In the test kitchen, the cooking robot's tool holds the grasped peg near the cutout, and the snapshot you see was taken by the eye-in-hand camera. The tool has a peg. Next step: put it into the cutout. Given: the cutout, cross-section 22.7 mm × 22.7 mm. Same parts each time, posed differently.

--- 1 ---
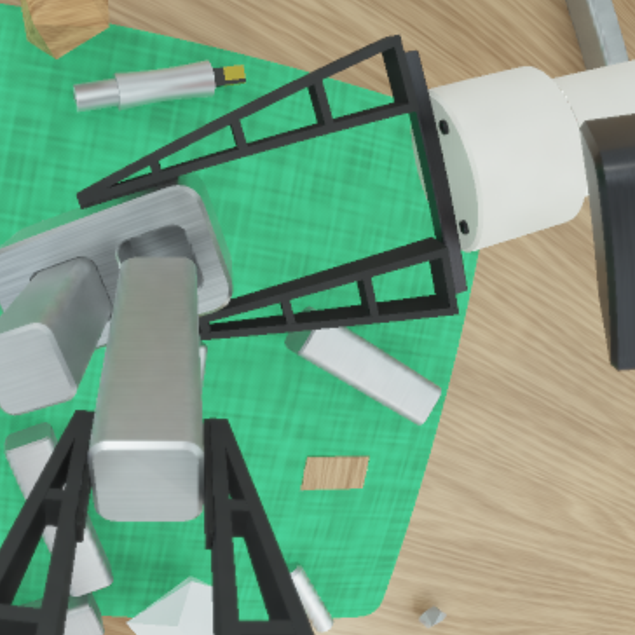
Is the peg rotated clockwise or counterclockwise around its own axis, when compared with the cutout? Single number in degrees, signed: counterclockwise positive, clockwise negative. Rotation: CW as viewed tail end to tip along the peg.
-20
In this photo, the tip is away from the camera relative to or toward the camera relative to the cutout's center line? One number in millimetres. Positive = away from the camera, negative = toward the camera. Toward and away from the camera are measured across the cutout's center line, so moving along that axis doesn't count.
2.2
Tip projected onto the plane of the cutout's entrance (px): (162, 275)

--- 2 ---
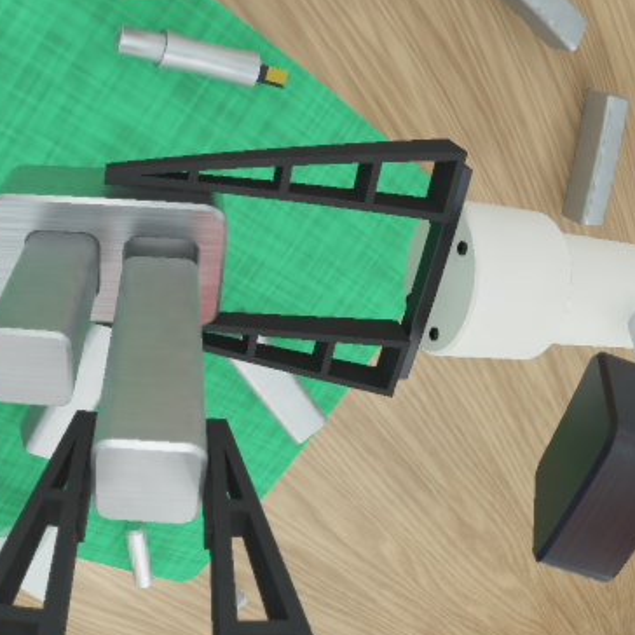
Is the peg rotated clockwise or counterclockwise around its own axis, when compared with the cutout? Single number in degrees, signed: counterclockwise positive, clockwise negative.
0
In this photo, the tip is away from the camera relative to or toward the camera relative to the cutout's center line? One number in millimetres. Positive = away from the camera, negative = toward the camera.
0.0
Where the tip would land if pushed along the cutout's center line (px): (160, 272)

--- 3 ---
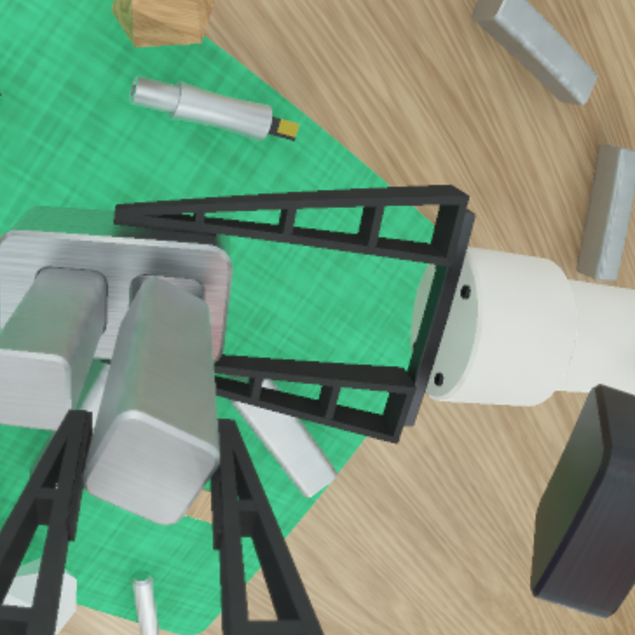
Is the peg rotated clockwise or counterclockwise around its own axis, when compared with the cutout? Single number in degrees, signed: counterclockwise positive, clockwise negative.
-24
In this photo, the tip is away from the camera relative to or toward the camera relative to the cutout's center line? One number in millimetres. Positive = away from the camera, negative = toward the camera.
-2.5
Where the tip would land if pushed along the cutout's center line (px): (166, 304)

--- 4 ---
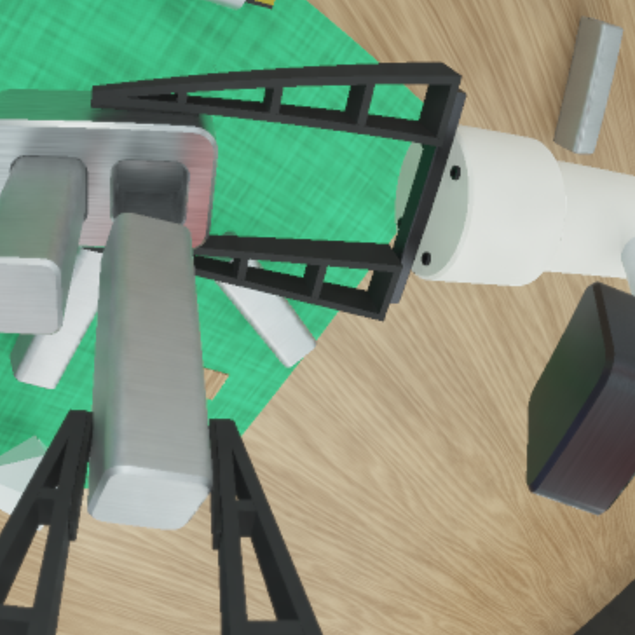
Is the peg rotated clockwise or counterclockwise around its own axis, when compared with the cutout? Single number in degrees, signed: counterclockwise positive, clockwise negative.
-14
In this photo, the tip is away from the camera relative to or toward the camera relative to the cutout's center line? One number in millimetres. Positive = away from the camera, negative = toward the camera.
5.6
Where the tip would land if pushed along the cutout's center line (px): (146, 211)

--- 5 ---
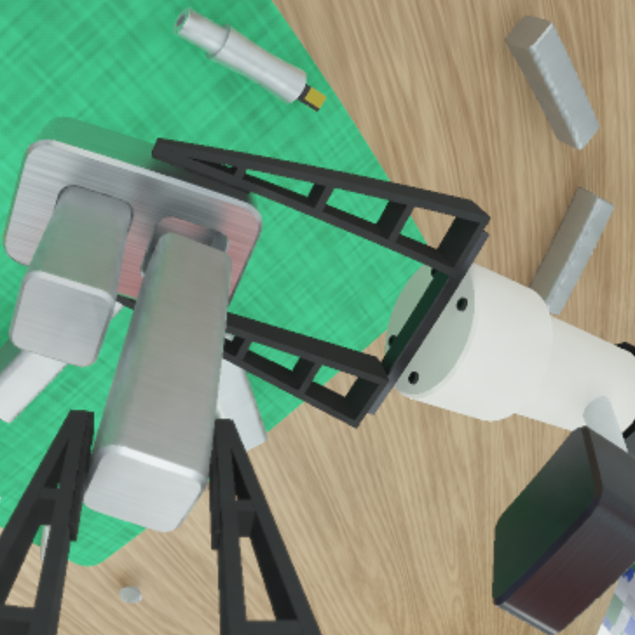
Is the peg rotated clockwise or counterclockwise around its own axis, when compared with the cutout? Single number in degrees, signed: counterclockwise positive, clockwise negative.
-1
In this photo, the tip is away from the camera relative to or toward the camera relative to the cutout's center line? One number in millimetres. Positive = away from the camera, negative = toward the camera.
-2.3
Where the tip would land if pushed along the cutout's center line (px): (186, 250)

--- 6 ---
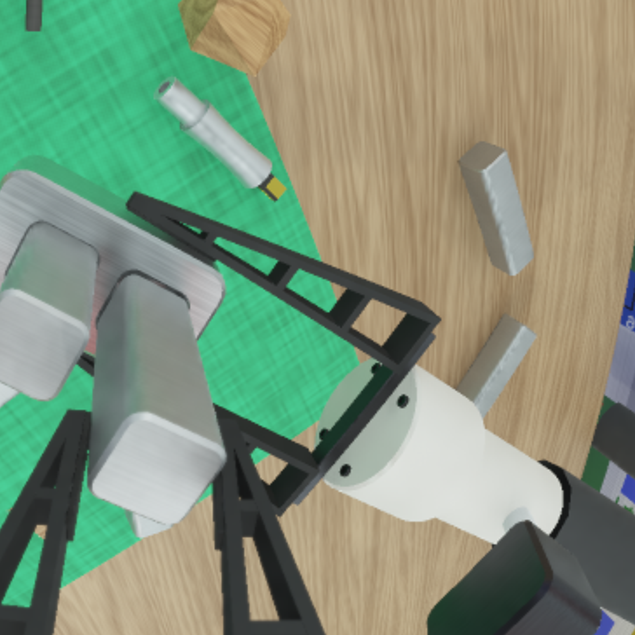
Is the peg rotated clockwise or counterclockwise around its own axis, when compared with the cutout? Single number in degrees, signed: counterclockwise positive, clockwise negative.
0
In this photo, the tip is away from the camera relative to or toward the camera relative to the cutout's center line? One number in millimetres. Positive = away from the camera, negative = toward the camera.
-0.1
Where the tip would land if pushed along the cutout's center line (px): (142, 314)

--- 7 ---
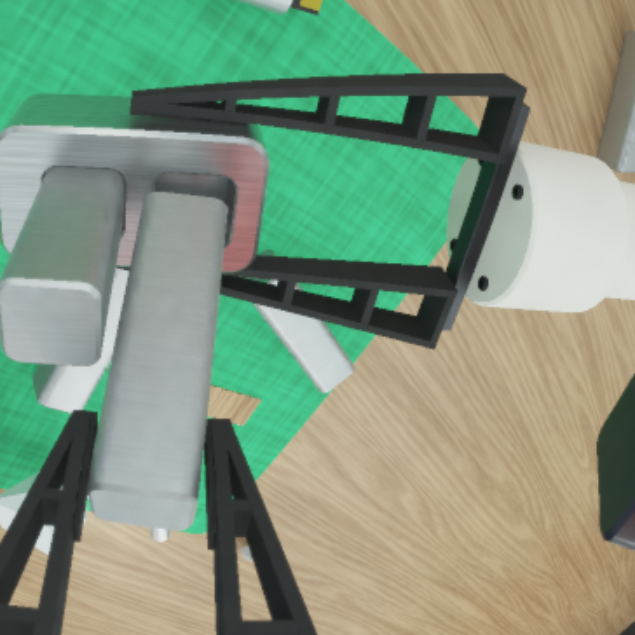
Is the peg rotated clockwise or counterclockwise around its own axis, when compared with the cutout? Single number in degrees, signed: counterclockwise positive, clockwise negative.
0
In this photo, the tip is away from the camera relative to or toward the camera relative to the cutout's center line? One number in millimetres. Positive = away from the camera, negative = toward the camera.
-0.4
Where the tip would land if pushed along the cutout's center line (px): (184, 211)

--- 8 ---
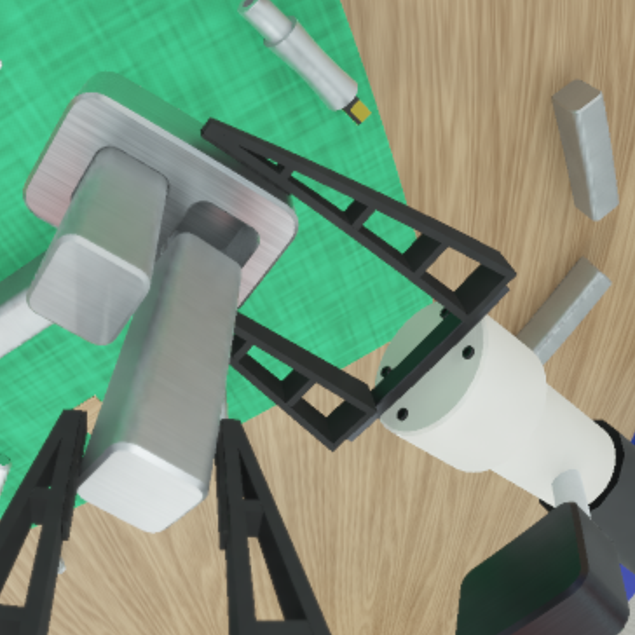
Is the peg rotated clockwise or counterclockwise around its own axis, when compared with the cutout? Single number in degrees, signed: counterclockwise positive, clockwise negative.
-2
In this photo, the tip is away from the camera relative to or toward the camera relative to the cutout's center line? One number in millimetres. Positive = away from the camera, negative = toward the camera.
5.6
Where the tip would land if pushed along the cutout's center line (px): (195, 262)
